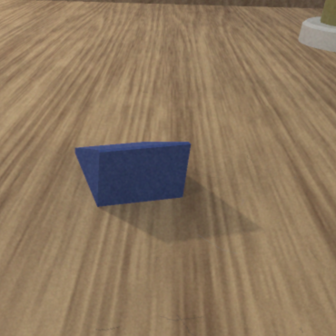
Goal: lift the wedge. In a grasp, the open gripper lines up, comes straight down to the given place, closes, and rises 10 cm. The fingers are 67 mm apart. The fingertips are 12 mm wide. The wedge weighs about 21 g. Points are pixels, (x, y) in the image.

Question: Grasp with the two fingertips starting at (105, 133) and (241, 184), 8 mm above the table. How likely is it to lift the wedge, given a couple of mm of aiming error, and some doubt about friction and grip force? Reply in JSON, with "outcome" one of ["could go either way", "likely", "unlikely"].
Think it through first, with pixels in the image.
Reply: Way in: clear.
The fingers overlap it by 12 mm from their tips.
They meet a corner or a slope.
That's too steep for friction to hold.
Answer: {"outcome": "unlikely"}
